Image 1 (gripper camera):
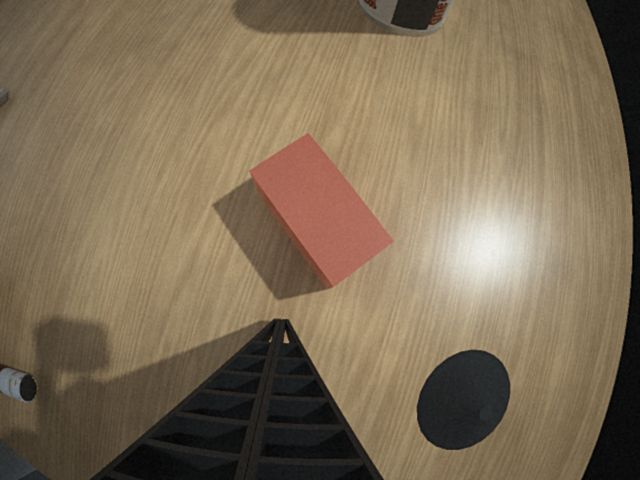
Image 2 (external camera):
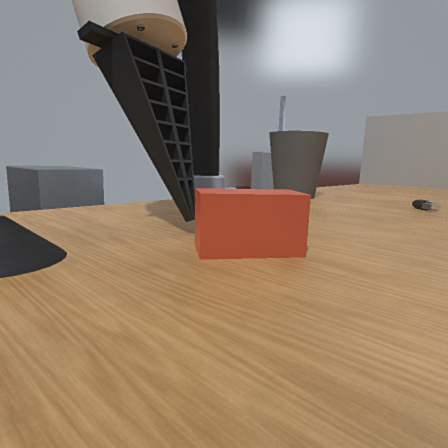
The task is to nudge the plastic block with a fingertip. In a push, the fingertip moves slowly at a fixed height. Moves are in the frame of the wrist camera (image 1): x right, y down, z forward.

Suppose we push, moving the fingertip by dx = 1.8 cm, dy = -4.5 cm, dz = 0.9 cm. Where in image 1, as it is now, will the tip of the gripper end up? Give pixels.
[320, 225]

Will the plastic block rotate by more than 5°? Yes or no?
Yes
